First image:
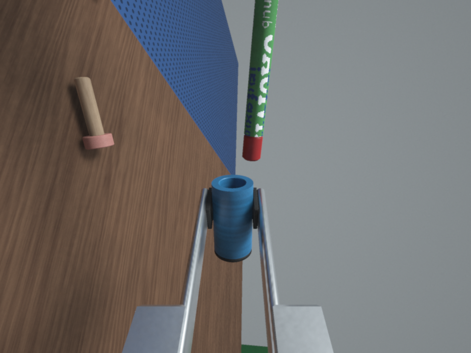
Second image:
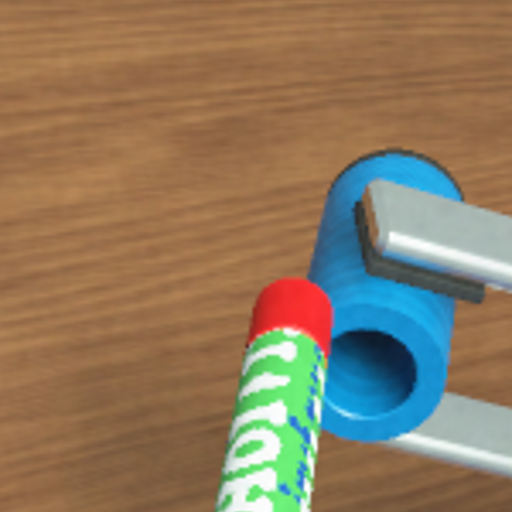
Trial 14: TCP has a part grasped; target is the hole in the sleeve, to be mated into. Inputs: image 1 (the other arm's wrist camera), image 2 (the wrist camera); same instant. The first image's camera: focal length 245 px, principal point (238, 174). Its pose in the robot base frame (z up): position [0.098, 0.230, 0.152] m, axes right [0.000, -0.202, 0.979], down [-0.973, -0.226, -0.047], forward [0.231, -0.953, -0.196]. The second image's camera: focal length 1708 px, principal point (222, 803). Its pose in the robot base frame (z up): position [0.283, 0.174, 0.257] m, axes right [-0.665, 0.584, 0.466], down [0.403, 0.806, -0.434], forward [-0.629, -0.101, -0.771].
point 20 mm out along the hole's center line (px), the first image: (232, 140)
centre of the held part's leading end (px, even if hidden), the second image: (293, 310)
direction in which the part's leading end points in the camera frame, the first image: [-0.07, 0.91, 0.40]
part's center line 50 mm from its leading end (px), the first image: (262, 45)
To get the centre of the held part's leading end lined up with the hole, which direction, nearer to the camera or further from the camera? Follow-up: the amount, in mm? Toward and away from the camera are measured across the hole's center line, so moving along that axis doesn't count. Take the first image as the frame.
nearer, 12 mm
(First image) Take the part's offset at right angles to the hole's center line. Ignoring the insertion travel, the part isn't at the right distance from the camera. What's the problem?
It's too far from the camera.
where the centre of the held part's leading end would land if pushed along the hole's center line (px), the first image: (250, 172)
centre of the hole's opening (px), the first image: (232, 182)
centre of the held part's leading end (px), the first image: (251, 158)
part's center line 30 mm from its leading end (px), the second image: (270, 457)
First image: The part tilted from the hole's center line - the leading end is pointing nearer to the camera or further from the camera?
further
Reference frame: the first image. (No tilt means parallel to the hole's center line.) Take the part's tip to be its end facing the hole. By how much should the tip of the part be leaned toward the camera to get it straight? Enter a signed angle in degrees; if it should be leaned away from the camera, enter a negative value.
2°
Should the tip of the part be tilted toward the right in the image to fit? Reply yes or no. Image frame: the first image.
yes
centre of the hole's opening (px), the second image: (365, 375)
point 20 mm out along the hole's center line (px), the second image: (347, 475)
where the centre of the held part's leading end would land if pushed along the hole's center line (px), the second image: (302, 275)
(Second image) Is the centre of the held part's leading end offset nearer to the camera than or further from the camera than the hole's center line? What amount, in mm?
nearer, 11 mm
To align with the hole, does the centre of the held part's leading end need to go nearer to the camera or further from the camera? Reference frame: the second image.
further
